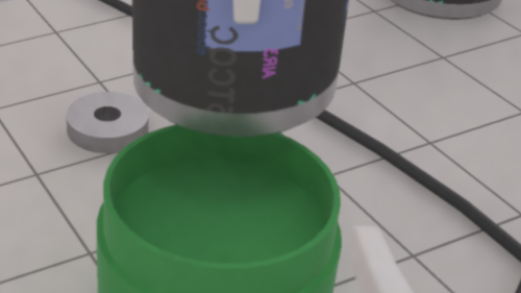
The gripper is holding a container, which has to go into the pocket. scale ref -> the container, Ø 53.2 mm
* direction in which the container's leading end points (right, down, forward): [0.02, 0.79, 0.61]
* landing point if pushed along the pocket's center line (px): x=230, y=121
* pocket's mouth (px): x=220, y=187

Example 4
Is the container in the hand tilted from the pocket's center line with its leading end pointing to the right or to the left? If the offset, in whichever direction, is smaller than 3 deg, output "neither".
neither

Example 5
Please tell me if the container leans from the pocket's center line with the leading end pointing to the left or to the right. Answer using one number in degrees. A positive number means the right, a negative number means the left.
1

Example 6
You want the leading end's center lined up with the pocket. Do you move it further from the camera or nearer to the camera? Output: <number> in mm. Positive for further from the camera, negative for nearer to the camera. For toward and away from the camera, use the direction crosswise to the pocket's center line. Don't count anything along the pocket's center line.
-29

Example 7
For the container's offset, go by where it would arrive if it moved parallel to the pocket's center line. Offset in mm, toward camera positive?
-29 mm
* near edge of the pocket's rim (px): x=214, y=262

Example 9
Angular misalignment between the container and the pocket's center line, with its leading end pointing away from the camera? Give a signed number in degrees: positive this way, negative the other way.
1

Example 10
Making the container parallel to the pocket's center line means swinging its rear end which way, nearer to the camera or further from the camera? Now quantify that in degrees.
further, 1 deg

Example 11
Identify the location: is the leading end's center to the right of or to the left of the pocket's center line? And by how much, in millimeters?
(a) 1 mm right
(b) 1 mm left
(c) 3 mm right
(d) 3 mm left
a
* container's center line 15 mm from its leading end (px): x=236, y=33
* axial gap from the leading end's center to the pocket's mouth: 12 mm
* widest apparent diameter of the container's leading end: 187 px
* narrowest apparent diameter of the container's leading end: 100 px
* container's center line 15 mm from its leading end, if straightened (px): x=237, y=33
